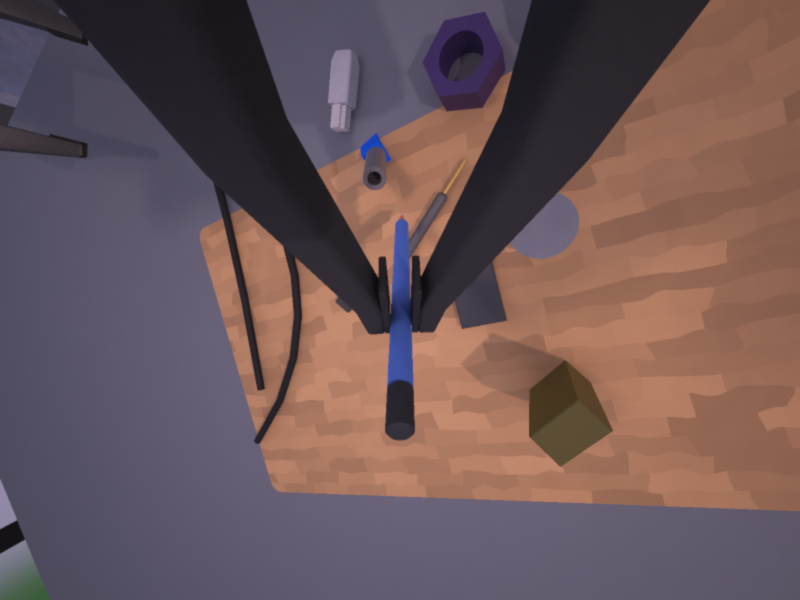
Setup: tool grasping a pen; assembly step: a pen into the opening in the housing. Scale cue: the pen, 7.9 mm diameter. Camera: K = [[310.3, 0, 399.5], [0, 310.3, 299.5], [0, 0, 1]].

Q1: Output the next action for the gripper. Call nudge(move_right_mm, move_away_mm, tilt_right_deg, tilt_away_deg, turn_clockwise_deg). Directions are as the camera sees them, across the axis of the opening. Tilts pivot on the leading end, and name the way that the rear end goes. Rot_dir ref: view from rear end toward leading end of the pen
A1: nudge(-16.8, -22.3, 2, 5, 0)
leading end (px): (401, 214)
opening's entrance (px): (374, 178)
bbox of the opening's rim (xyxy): [367, 171, 381, 185]
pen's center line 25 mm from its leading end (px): (401, 231)
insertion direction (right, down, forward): [-0.03, -0.67, 0.74]
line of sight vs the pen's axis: 22°
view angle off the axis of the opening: 21°
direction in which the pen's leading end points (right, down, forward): [0.01, -0.60, 0.80]
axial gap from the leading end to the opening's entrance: 1.2 mm
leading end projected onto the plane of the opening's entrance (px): (401, 213)
